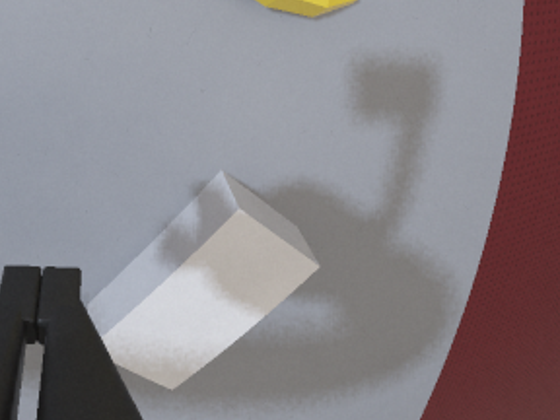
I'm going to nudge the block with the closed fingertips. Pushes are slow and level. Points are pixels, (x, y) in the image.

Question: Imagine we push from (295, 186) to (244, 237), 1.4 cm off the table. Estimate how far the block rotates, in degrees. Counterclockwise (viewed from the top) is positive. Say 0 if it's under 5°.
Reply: 0
